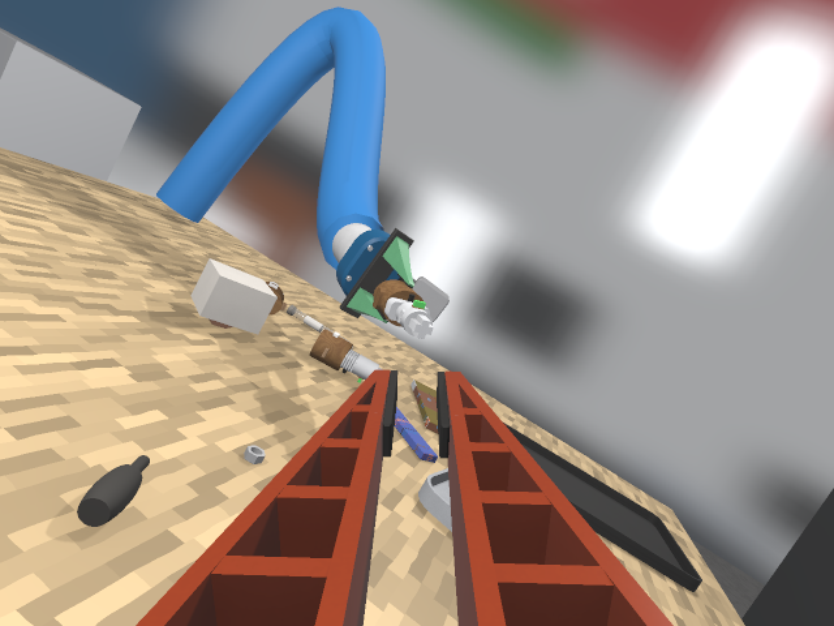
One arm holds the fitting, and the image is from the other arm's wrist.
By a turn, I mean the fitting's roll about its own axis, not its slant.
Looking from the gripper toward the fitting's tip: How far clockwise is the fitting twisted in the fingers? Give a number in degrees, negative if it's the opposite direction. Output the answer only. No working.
+17

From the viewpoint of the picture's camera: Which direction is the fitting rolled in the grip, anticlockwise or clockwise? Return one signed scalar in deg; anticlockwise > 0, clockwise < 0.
+17

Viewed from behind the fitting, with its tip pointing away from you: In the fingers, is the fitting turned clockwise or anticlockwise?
clockwise

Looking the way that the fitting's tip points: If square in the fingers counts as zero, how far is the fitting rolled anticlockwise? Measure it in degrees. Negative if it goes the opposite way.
-17
